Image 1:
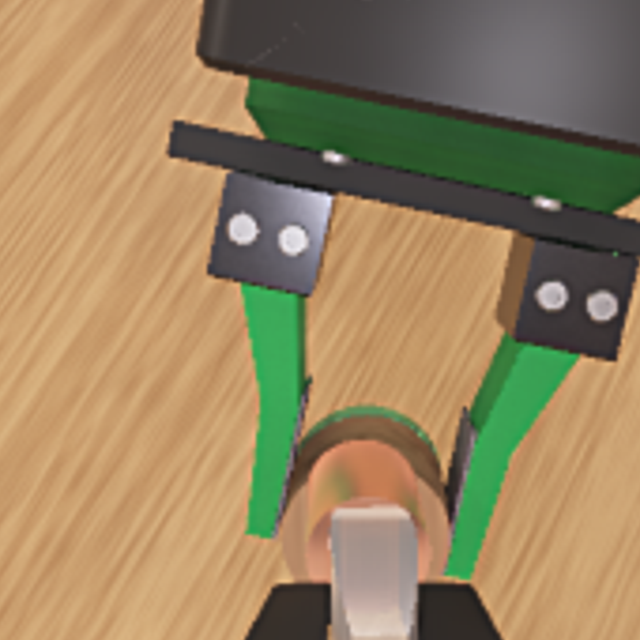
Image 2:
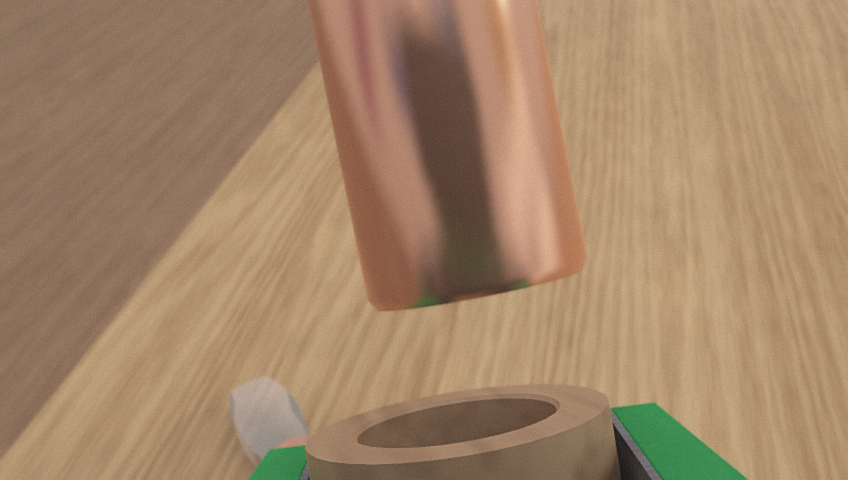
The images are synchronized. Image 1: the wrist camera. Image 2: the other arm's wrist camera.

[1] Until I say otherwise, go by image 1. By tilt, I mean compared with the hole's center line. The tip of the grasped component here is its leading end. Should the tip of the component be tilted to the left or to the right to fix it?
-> The tip should be tilted to the right.

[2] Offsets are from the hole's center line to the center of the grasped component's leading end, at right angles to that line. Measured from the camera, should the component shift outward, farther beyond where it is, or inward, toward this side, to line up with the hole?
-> Outward

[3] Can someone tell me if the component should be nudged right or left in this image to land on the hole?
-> It should be nudged right.

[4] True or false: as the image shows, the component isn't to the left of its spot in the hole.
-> False

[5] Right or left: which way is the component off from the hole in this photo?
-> It's off to the left.

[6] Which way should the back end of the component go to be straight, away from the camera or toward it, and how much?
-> Away from the camera, 2 degrees.

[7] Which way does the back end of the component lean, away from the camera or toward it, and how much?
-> Toward the camera, 2 degrees.

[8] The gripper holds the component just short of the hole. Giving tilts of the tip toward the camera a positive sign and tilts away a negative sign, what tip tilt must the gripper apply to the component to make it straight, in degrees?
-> +2°
